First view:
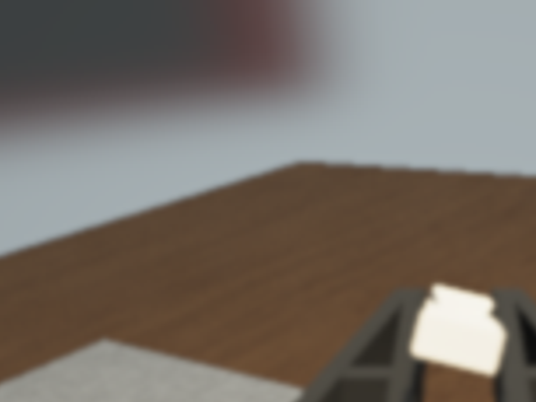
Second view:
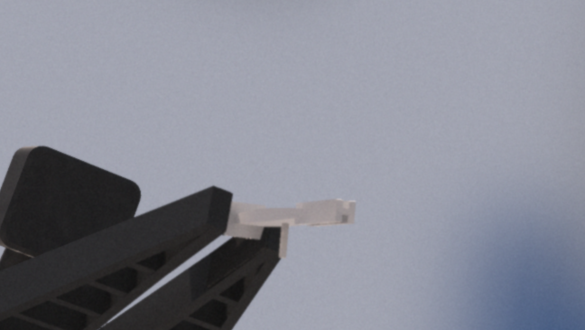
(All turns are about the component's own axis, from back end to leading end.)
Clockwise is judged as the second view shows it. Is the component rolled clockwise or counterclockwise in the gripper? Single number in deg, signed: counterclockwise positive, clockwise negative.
14
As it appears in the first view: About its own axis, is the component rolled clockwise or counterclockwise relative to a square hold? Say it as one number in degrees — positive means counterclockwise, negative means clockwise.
-14
